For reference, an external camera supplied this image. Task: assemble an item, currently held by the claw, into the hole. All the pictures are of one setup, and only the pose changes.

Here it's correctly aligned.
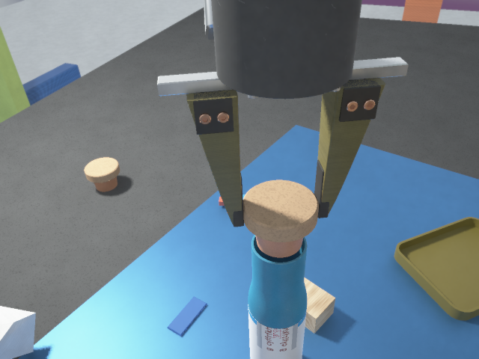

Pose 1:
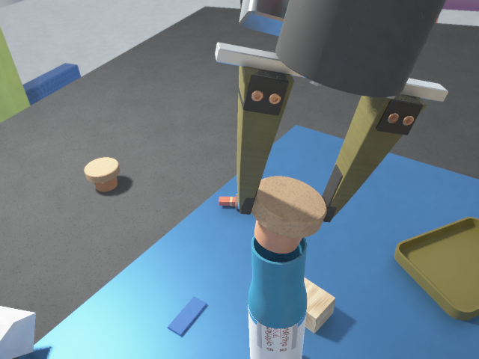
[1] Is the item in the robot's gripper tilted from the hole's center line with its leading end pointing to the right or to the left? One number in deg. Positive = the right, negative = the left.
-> -15
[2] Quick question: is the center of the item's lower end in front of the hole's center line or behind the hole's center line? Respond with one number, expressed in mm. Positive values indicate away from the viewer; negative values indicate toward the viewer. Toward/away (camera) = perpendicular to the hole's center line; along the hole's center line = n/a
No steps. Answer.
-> 1.1
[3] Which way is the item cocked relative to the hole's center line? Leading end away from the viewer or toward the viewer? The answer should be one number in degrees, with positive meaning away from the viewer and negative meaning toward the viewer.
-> -3
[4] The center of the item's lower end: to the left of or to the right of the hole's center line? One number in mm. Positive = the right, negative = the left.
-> -1.8
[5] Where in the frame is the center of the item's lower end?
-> (276,236)
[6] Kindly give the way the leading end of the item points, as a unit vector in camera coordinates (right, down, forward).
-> [-0.22, 0.80, 0.56]

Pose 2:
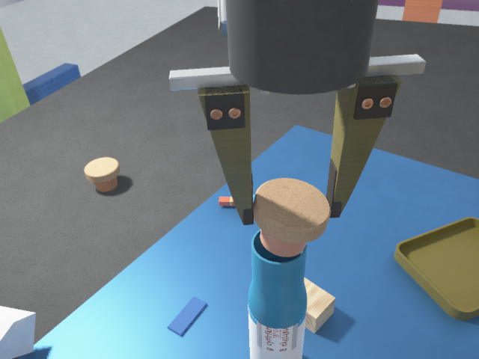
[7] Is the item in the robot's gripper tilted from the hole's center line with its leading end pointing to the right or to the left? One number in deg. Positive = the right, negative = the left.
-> -9
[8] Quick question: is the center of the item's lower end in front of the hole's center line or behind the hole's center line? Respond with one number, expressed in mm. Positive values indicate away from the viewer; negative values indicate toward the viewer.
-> -1.2
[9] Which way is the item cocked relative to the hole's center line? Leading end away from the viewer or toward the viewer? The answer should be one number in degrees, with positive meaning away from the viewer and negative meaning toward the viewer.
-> 2
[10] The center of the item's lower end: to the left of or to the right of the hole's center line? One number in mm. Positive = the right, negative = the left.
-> 2.1
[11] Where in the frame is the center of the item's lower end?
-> (282,239)
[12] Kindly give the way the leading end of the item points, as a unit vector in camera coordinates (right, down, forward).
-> [-0.12, 0.77, 0.63]

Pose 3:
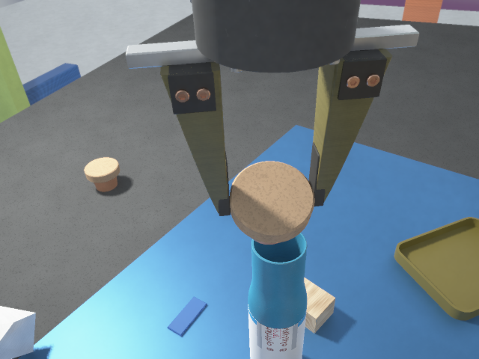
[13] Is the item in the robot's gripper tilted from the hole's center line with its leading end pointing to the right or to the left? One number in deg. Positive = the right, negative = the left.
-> -4
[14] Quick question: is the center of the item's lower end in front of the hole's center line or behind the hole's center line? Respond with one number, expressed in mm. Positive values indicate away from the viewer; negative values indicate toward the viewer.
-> -6.3
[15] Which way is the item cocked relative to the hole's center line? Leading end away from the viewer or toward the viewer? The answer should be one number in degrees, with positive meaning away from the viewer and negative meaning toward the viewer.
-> 21
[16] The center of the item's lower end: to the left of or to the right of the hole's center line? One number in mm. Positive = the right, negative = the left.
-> -6.8
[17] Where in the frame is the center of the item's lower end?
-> (267,221)
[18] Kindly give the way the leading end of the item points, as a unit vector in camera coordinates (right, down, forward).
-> [-0.01, 0.52, 0.85]

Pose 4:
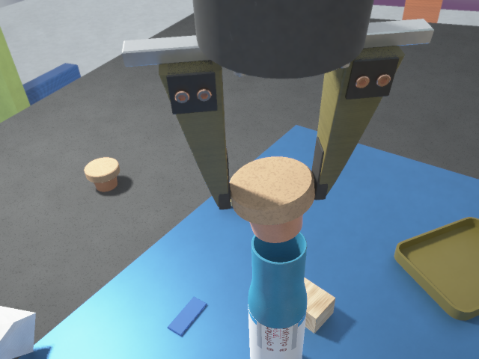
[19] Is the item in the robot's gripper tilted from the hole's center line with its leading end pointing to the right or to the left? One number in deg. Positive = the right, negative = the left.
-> 7
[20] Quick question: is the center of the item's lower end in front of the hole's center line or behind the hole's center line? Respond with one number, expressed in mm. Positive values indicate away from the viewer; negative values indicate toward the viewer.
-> -13.1
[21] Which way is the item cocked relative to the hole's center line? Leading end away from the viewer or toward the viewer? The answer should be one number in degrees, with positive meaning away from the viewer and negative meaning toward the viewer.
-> 1
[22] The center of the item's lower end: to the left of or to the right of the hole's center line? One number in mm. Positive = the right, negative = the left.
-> -1.5
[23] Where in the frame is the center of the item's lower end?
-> (277,224)
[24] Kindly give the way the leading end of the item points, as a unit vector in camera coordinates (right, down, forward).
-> [0.16, 0.79, 0.60]

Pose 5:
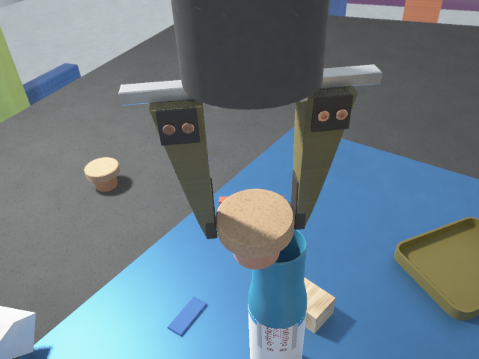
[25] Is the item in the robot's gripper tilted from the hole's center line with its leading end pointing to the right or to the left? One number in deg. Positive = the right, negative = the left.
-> 1
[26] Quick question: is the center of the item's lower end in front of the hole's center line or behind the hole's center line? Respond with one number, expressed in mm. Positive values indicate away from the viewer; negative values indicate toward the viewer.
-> -9.0
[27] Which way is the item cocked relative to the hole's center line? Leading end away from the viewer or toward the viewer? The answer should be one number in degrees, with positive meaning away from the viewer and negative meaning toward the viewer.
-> 5
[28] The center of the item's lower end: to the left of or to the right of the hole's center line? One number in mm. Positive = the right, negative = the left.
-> -13.6
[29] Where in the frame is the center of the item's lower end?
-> (256,250)
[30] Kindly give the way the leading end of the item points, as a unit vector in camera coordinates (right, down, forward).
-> [0.05, 0.75, 0.66]

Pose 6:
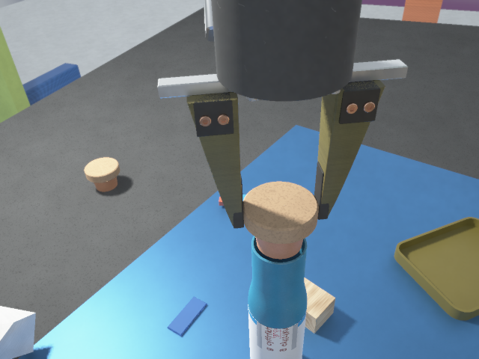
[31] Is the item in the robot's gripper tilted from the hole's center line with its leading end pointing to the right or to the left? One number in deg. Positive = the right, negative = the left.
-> 0
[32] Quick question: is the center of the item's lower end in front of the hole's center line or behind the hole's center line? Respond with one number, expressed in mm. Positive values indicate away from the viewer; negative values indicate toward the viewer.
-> -0.1
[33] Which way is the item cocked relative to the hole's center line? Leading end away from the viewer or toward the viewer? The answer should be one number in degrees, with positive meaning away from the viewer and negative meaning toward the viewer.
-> 0
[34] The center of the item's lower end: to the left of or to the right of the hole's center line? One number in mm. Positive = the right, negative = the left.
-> 0.0
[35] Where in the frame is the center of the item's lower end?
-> (279,241)
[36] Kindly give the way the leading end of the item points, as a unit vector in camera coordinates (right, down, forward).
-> [0.04, 0.80, 0.60]

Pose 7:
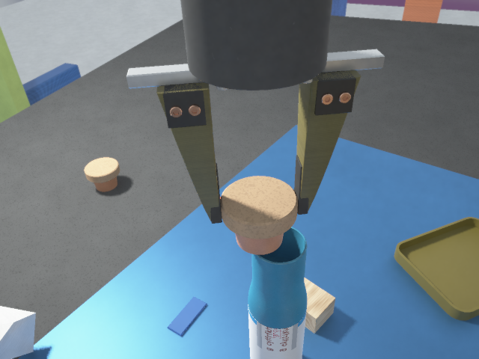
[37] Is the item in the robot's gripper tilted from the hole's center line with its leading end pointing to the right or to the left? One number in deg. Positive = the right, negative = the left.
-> 0
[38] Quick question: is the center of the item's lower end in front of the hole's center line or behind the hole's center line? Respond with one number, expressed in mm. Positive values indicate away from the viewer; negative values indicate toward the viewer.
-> -2.7
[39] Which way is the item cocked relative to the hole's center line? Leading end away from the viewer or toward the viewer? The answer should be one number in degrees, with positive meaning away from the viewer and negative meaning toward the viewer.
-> 0
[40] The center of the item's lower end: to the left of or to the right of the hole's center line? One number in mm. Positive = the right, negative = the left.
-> -11.9
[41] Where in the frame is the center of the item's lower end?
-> (259,237)
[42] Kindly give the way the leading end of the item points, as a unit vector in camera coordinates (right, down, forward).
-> [0.04, 0.80, 0.60]
